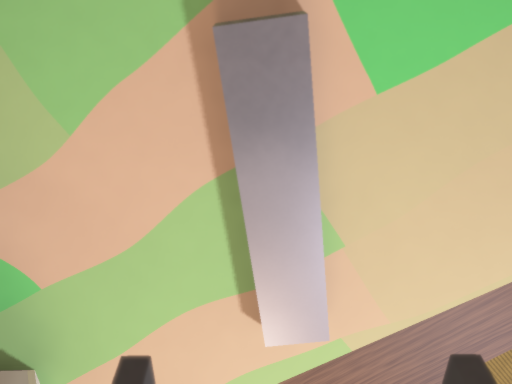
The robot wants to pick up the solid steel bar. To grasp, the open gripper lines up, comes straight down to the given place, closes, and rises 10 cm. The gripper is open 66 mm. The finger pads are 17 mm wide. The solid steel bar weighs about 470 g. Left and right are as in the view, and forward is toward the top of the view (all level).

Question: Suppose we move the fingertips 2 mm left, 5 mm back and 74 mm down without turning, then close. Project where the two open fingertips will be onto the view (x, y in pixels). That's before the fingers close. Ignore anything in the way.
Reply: (191, 225) and (357, 224)

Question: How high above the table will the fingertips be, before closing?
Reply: 19 mm

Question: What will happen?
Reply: The fingers miss it, and close on air.

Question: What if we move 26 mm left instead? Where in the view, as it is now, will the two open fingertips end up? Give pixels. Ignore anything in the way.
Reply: (45, 376) and (328, 374)

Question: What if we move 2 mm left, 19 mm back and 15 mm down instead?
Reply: (167, 377) and (399, 376)
